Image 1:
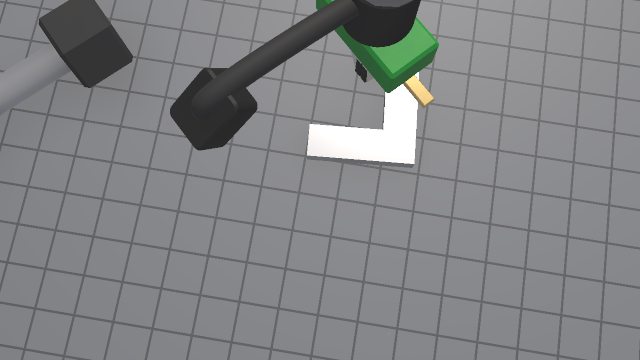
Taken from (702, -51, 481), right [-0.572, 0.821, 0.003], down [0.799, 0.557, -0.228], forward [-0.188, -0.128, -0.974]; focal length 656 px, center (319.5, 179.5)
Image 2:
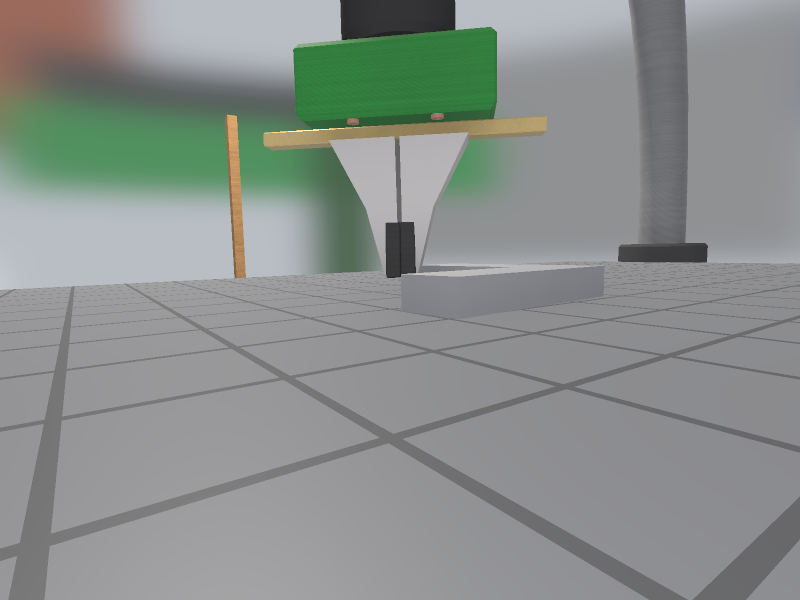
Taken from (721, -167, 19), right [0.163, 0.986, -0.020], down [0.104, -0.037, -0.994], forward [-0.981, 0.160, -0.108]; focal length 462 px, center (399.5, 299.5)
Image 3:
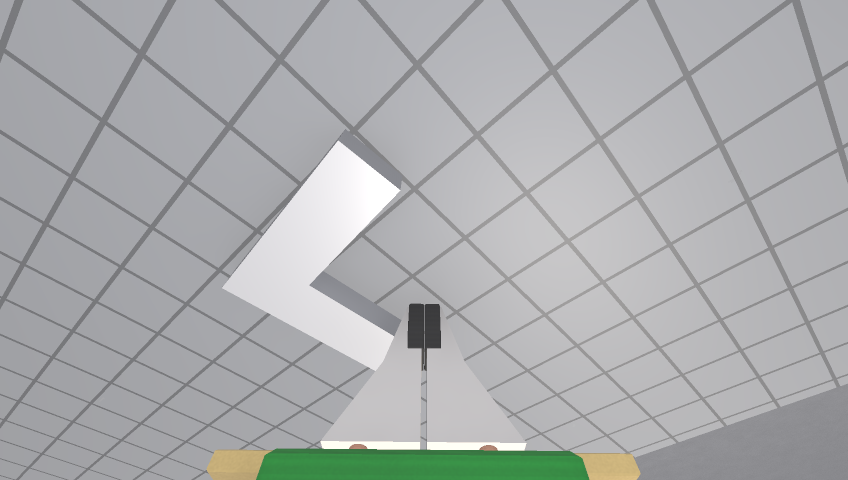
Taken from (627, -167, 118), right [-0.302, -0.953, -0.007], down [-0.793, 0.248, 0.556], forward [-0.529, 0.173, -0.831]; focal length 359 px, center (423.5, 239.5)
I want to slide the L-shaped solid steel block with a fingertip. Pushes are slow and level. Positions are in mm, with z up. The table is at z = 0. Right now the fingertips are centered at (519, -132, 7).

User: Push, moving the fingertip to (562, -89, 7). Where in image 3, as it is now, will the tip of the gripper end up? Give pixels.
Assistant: (284, 262)

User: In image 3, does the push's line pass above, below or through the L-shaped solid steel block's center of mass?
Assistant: Through it

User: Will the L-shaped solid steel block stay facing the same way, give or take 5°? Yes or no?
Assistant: Yes
